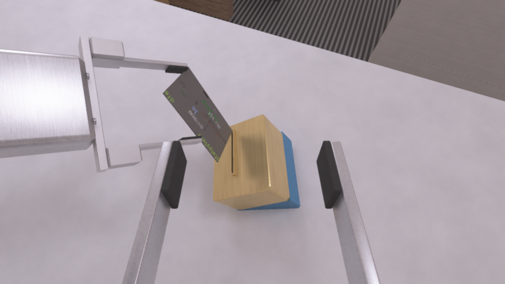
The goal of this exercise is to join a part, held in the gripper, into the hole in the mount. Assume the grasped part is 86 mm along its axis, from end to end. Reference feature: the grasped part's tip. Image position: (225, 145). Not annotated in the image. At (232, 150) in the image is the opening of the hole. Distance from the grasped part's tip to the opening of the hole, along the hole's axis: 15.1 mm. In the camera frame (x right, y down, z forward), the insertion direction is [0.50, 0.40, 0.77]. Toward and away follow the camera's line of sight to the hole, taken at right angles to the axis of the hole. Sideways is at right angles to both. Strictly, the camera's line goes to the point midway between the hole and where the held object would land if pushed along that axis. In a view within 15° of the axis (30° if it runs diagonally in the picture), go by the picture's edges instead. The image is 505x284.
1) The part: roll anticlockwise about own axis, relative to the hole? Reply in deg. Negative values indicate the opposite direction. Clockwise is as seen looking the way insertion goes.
-3

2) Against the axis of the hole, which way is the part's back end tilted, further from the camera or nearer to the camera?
further

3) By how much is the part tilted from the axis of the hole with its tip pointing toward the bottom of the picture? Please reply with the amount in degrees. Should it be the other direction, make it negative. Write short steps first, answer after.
Tip at (225, 145)
50 mm back along its center line: (199, 109)
If it were straight, that would be at (194, 125)
The difference has a component of 16.1 px toward the top of the picture
At about 1.03 px/mm, that's 16.1 / 1.03 = 15.6 mm
Its back end leans asin(15.6 / 50) = 18° that way, so its tip points toward the bottom of the picture
Answer: 18

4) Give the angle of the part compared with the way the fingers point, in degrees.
53

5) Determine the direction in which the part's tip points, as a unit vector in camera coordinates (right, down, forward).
[0.48, 0.73, 0.49]

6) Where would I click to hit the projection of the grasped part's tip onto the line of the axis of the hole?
(224, 145)
